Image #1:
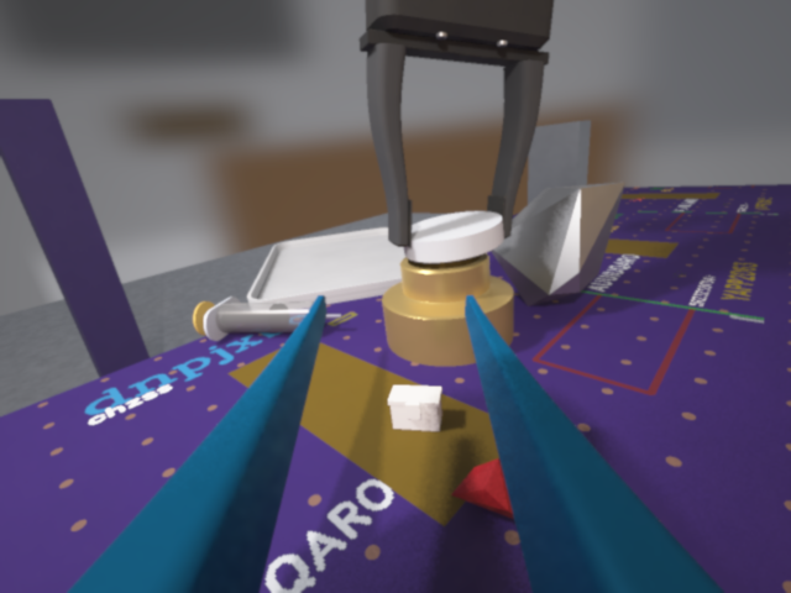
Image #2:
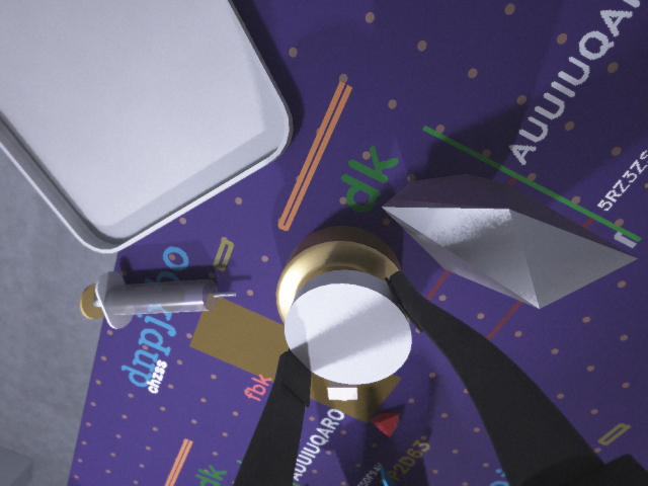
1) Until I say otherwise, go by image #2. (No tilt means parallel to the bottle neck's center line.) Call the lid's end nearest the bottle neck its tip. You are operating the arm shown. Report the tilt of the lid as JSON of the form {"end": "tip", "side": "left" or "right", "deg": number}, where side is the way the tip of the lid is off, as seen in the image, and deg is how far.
{"end": "tip", "side": "right", "deg": 4}
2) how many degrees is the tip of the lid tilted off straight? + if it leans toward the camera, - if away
+4°
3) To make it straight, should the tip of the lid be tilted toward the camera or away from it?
The tip should be tilted 4° away from the camera.
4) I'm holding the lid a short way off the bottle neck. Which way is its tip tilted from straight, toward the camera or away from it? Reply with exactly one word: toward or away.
toward
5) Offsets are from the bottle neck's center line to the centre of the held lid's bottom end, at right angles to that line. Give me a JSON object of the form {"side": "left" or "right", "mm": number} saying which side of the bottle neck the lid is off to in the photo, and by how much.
{"side": "right", "mm": 4.4}
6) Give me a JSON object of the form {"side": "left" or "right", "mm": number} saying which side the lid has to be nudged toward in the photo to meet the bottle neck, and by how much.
{"side": "left", "mm": 4.4}
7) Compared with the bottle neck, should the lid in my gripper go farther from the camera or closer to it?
It should go farther from the camera.
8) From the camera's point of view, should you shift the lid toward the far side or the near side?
The far side
